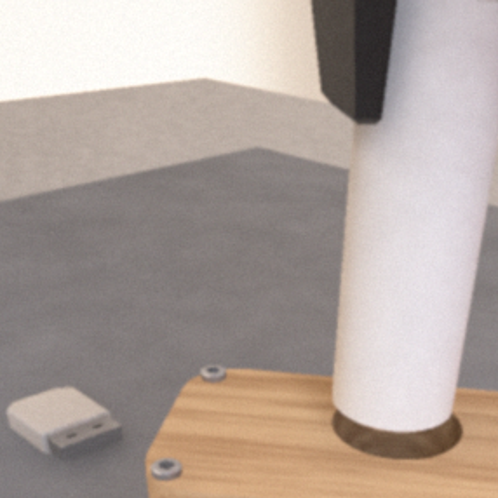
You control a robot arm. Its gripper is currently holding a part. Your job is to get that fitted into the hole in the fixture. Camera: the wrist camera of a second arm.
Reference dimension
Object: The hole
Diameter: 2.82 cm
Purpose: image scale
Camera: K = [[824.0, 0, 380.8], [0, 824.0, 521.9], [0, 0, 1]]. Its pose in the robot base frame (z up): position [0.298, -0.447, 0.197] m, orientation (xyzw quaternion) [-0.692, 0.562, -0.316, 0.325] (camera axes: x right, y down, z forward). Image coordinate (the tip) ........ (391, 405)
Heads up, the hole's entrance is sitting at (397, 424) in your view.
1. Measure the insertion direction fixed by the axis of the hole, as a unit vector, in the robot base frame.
[0.00, 0.00, -1.00]

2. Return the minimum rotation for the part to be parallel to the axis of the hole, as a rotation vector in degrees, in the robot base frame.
[-2, -1, 0]

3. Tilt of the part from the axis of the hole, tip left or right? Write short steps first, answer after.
Tip at (391, 405)
50 mm back along its center line: (424, 147)
If it were straight, that would be at (414, 147)
The difference has a component of 9.4 px right
At about 5.81 px/mm, that's 9.4 / 5.81 = 1.6 mm
Its tail end leans asin(1.6 / 50) = 2° that way, so its tip points left
=> Left

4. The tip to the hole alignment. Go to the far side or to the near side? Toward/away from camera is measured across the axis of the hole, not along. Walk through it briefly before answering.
Tip at (391, 405), hole at (397, 424)
Gap along the axis ≈ 5.5 mm
Pushed straight in, it lands at (389, 428)
Its miss has a component of 4.5 px to the near side
Scale that way ≈ 2.33 px/mm
Offset = 4.5 / 2.33 = 1.9 mm
=> Far side
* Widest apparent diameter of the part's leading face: 108 px
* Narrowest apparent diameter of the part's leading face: 50 px
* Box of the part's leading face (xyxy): [337, 381, 445, 432]
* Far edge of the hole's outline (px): (399, 394)
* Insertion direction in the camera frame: [-0.07, 0.80, 0.59]
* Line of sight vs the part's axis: 63 degrees
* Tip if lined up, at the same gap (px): (399, 401)
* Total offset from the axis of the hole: 2.5 mm
